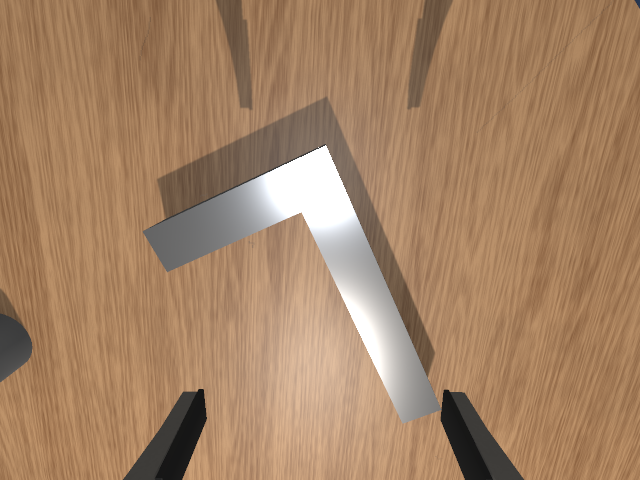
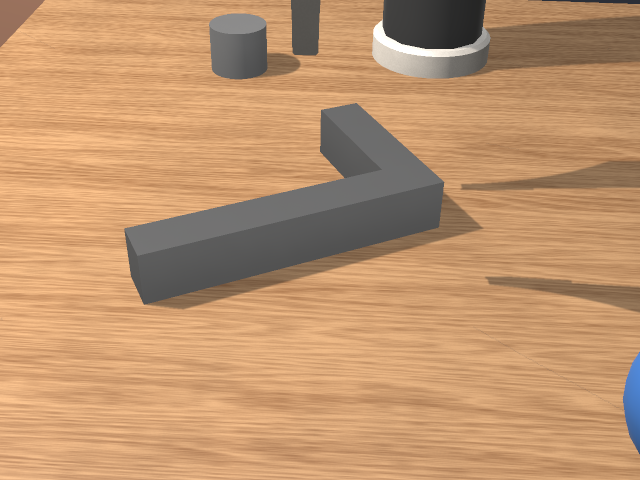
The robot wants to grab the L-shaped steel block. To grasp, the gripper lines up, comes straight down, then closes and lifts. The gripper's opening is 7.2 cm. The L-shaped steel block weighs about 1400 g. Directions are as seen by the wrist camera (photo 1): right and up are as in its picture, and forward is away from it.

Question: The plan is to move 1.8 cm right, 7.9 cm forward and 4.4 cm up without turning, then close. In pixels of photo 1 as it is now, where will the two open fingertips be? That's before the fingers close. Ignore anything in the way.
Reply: (287, 252) and (425, 252)

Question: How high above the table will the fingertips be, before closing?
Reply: 2.8 cm

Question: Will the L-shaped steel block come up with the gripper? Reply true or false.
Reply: false

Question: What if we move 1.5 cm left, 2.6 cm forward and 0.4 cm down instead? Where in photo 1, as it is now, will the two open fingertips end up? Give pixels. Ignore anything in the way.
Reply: (188, 383) and (378, 384)

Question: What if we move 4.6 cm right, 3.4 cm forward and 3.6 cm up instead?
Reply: (348, 276) and (530, 276)
